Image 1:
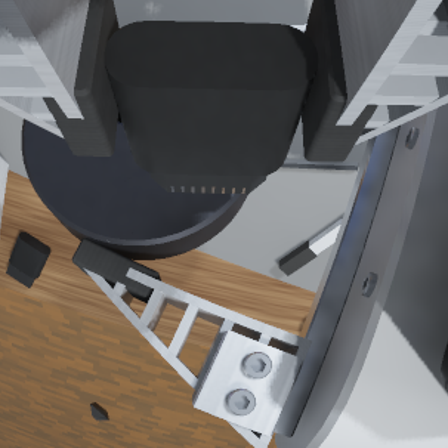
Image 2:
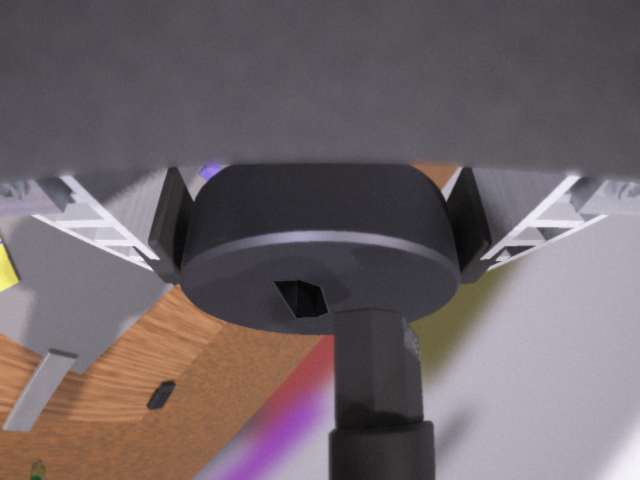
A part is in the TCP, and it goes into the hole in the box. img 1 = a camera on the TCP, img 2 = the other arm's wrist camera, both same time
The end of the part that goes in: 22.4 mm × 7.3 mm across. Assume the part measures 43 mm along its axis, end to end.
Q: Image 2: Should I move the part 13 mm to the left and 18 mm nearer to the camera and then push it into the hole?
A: No. That move goes the wrong way. Twist the part 16 degrees clockwise, as seen from its tail end. Shift the part 13 mm to the left and 18 mm further from the camera. Then slide it straight in.
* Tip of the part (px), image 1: (208, 176)
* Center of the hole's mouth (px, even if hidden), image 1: (152, 115)
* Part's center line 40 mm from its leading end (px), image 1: (211, 67)
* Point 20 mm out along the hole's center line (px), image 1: (143, 70)
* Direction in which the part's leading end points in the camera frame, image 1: [0.01, 0.49, 0.87]
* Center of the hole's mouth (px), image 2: (305, 301)
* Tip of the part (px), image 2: (385, 329)
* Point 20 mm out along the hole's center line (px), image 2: (304, 403)
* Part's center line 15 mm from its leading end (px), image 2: (390, 437)
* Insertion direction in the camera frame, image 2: [0.00, -0.88, 0.47]
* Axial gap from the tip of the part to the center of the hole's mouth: 11 mm
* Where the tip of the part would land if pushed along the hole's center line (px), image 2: (380, 260)
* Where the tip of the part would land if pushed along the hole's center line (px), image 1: (208, 193)
